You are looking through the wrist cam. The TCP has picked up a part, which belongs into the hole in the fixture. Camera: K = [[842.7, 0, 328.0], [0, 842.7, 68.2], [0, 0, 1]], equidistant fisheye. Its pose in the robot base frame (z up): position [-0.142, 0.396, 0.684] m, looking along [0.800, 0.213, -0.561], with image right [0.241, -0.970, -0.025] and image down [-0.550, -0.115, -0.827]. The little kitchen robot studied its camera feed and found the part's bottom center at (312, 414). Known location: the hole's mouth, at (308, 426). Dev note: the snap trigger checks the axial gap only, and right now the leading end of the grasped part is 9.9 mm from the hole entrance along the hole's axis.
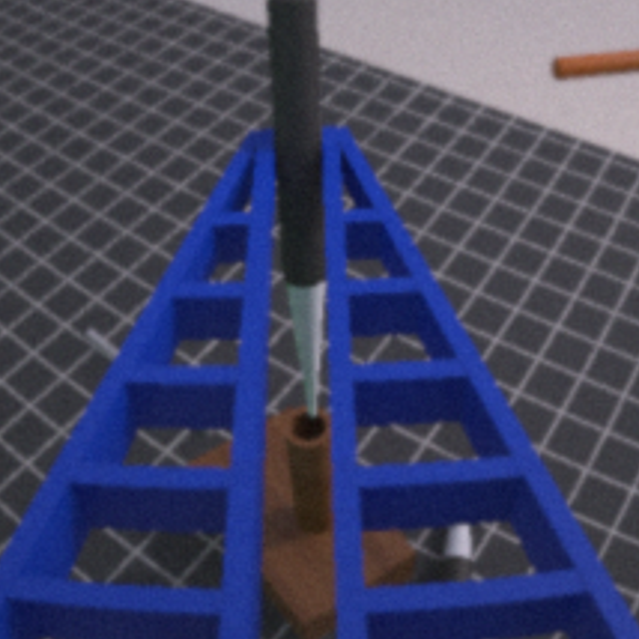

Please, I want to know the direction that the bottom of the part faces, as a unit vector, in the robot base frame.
[-0.34, -0.10, -0.94]

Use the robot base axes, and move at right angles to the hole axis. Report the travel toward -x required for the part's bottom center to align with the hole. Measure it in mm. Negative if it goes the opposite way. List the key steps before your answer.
Move to the right ≈ -1.1 mm, along [0.32, -0.95, 0.00]
Move further from the camera ≈ 2.9 mm, along [0.95, 0.32, 0.00]
x: -1.1 × 0.32 + 2.9 × 0.95 = 2.4 mm
Answer: -2.4

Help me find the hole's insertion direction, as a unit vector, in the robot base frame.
[0.00, 0.00, -1.00]

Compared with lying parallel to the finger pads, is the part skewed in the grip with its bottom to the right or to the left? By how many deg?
right, 1°

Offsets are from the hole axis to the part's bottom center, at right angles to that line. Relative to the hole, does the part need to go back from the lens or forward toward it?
Back from the lens, 2.9 mm.

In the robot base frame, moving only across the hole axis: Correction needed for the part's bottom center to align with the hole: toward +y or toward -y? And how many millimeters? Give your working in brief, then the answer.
Move to the right ≈ -1.1 mm, along [0.32, -0.95, 0.00]
Move further from the camera ≈ 2.9 mm, along [0.95, 0.32, 0.00]
y: -1.1 × -0.95 + 2.9 × 0.32 = 2.0 mm
Answer: +y, 2.0 mm

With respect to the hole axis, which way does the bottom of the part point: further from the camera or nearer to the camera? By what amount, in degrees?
nearer, 21°

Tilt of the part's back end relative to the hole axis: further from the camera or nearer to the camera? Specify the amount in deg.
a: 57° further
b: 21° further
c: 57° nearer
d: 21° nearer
b

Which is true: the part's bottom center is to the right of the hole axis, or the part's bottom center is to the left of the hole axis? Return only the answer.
right

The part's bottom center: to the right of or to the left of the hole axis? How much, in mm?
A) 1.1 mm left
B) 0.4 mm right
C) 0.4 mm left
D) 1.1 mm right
D
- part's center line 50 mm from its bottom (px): (301, 212)
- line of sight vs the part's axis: 53°
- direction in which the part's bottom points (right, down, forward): [0.04, 0.97, 0.23]
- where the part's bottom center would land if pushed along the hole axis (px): (314, 436)
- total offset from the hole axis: 3.2 mm
